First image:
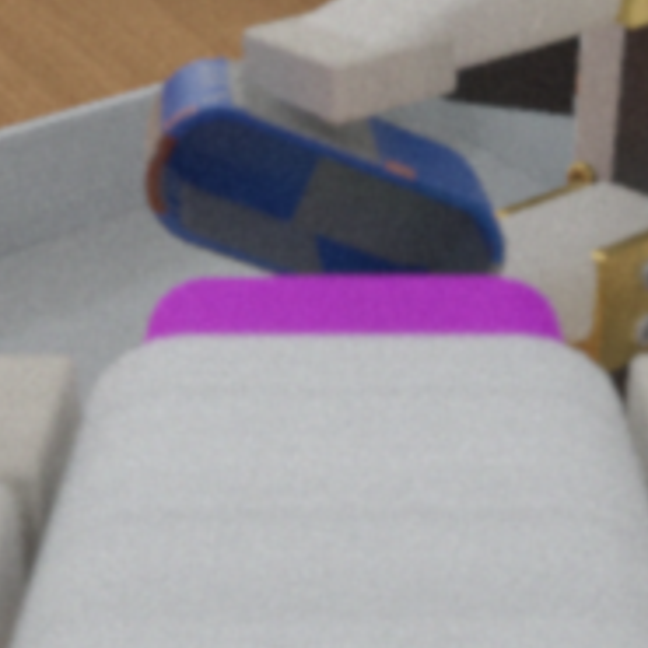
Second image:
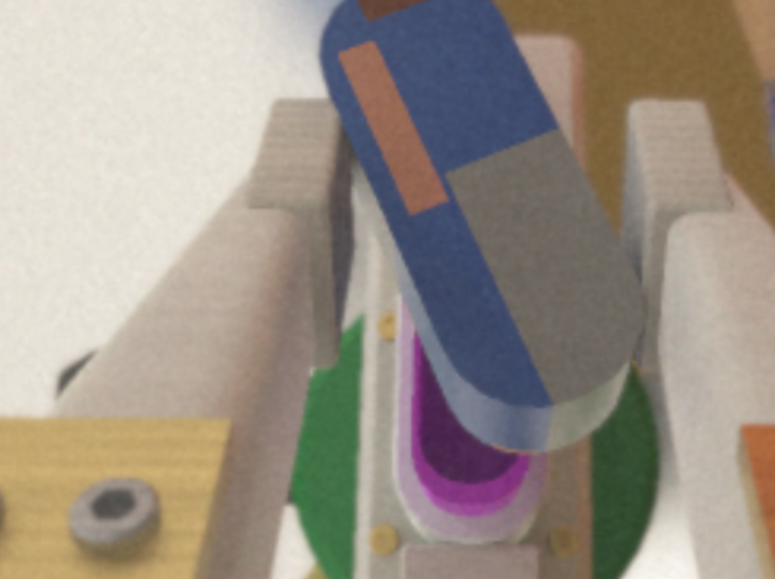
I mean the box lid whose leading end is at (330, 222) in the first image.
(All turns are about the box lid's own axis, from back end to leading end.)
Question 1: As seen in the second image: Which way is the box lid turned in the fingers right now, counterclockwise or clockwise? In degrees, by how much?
Counterclockwise, 24 degrees

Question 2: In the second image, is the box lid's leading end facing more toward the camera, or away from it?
Away

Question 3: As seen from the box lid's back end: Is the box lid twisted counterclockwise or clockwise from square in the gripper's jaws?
Counterclockwise

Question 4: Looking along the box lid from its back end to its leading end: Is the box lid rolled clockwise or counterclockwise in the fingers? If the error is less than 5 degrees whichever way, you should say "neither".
Counterclockwise
